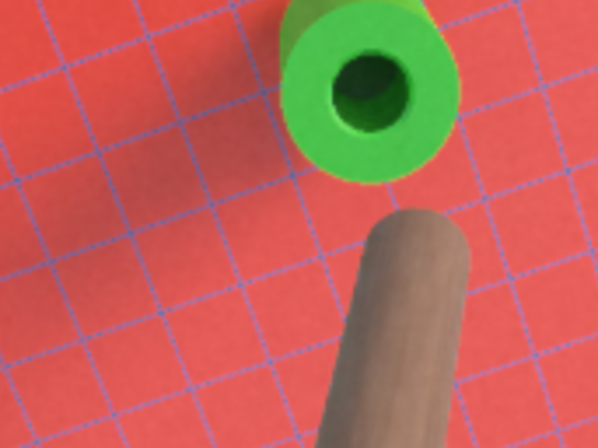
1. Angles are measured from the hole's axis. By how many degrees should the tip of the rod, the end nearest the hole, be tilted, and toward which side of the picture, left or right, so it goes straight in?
9° to the left
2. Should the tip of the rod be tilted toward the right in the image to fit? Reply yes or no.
no
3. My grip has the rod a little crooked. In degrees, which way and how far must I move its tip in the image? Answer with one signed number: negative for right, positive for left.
9°
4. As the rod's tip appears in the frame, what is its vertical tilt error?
Tip tilted up
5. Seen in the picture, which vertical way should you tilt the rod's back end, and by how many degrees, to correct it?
Up, 12°
